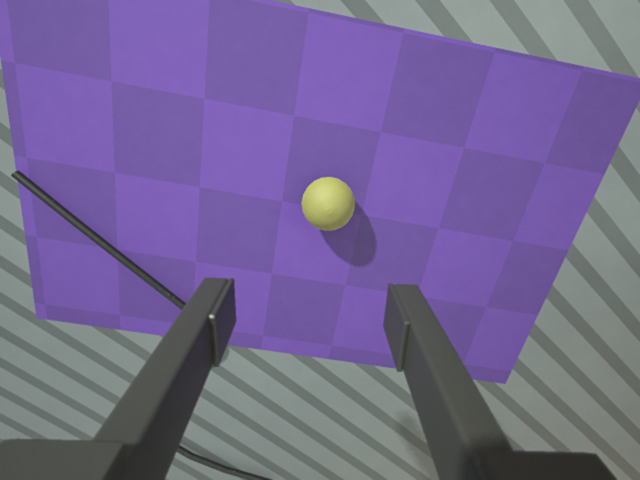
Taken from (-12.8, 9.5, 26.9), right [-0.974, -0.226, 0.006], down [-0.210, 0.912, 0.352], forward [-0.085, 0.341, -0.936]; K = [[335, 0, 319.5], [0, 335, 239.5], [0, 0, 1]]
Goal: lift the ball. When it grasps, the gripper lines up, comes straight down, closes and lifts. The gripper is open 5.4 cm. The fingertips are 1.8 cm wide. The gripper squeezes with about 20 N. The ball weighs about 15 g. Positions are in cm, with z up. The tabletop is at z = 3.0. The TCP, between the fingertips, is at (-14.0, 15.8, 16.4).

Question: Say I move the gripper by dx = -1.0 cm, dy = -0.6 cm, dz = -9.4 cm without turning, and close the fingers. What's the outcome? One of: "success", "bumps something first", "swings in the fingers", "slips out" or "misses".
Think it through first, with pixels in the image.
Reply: Open fingertips: (288, 216) and (375, 219)
Their height above the table: 4.0 cm
Way in: clear.
Between the pads: nothing. They close 0.4 cm short of it.
Answer: misses

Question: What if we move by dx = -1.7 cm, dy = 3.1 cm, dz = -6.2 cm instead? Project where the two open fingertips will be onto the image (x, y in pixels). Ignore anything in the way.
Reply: (283, 295) and (378, 298)

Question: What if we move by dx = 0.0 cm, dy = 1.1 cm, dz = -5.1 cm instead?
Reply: (255, 266) and (360, 269)

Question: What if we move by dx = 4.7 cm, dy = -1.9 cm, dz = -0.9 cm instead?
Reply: (118, 215) and (271, 220)

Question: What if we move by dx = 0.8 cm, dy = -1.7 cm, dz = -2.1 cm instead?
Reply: (233, 232) and (368, 237)

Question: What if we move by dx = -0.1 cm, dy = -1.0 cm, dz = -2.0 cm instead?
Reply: (251, 254) and (384, 258)

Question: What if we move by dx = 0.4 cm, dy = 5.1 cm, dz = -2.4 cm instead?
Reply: (224, 362) and (337, 366)

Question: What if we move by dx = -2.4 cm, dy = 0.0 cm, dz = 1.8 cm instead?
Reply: (298, 343) and (467, 348)

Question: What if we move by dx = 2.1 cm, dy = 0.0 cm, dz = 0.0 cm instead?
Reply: (176, 288) and (328, 293)
